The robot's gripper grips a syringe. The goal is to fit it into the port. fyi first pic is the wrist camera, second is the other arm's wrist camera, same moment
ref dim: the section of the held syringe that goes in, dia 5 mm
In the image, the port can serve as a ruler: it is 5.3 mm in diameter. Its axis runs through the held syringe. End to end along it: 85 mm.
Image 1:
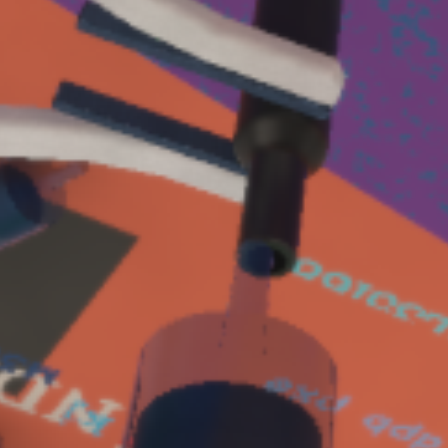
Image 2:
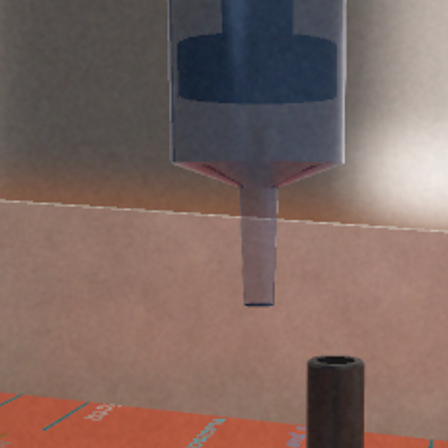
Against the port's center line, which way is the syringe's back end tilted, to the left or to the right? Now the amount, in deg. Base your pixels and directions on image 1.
0°
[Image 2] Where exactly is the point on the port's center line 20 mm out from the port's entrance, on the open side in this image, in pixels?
[337, 212]
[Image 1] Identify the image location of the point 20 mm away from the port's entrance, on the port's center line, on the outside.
[249, 388]
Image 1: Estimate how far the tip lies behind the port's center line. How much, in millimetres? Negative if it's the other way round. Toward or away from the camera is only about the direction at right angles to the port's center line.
-11
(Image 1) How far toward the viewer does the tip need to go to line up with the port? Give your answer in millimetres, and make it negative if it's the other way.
-11
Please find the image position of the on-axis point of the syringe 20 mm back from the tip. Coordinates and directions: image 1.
[236, 388]
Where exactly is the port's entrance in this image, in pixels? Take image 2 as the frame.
[335, 360]
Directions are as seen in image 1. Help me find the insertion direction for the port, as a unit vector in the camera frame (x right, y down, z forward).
[0.00, -0.70, 0.71]
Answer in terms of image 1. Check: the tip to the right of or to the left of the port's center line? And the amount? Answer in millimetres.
left, 1 mm
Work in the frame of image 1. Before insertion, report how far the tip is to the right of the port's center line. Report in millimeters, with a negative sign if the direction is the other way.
-1
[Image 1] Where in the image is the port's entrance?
[266, 260]
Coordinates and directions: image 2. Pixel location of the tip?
[259, 304]
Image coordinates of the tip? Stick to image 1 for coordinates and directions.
[255, 251]
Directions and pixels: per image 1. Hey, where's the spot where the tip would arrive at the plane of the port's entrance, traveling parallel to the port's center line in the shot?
[262, 201]
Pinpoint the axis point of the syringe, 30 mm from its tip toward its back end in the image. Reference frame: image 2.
[257, 65]
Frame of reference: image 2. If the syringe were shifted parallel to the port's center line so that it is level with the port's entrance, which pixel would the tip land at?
[259, 366]
